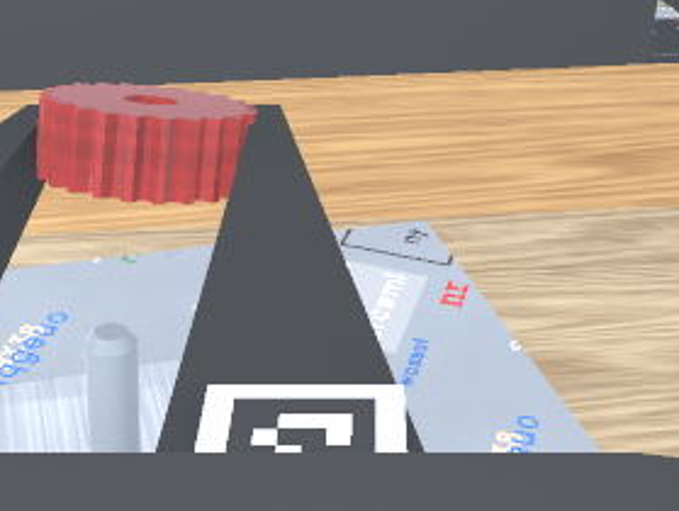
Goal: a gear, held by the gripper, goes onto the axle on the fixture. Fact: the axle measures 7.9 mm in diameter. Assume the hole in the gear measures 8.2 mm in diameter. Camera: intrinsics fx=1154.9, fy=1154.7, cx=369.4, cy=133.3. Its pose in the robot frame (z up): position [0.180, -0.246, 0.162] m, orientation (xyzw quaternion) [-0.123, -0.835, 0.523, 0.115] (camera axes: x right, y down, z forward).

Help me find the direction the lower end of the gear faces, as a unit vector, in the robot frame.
[0.13, 0.24, -0.96]
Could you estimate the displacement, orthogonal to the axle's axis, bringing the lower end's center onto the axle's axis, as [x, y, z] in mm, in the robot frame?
[6.8, 8.8, 0.0]
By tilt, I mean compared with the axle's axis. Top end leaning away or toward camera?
away
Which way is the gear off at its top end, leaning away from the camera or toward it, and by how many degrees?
Away from the camera, 14.8°
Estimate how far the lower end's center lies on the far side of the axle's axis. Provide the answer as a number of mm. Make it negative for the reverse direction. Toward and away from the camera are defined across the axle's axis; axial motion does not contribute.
9.6
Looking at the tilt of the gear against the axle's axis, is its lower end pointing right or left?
Left
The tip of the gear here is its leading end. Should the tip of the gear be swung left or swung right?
It should be swung right.
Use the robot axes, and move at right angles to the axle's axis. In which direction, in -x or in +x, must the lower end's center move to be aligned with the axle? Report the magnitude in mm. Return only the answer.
6.8 mm +x
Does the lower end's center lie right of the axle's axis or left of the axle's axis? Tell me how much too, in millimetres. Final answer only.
5.6 mm right
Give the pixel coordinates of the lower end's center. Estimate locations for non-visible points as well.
(144, 178)
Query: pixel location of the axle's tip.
(110, 331)
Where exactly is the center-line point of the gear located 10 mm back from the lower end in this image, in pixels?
(150, 112)
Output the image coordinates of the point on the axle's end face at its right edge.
(126, 330)
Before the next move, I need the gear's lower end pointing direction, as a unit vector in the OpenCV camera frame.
[-0.11, 0.98, 0.16]
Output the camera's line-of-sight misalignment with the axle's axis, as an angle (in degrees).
55.1
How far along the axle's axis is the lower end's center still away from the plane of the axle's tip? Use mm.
20.3 mm
